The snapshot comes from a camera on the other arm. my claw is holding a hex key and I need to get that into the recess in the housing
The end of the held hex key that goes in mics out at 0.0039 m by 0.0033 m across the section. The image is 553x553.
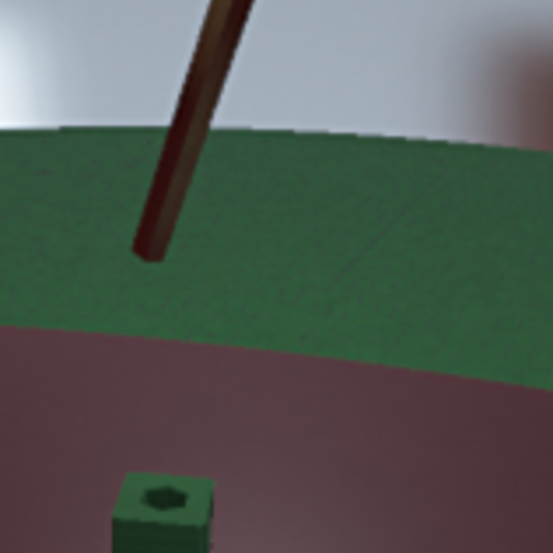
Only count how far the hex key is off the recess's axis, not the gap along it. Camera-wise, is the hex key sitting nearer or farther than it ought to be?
farther
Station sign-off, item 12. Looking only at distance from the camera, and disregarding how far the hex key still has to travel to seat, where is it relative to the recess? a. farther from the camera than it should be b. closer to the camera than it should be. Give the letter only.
a
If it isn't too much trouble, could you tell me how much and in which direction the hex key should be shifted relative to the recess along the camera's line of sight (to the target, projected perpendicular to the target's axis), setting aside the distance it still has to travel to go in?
19.3 mm toward the camera
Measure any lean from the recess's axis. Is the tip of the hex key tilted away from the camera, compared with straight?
Yes
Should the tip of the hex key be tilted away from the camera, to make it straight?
No
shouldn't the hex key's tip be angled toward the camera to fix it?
yes
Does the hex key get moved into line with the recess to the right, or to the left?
right
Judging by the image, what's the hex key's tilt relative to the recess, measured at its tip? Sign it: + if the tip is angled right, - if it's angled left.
-13°
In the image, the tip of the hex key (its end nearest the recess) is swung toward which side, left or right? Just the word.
left
